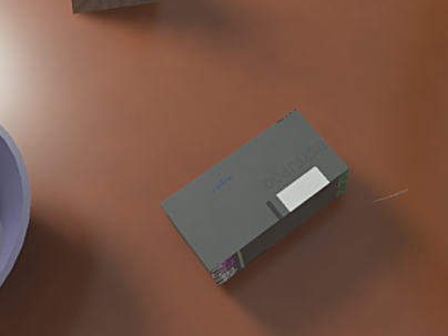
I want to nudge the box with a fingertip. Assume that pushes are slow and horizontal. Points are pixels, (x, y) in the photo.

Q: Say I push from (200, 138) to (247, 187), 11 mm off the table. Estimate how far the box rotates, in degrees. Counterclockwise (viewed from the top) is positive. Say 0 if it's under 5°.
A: 0
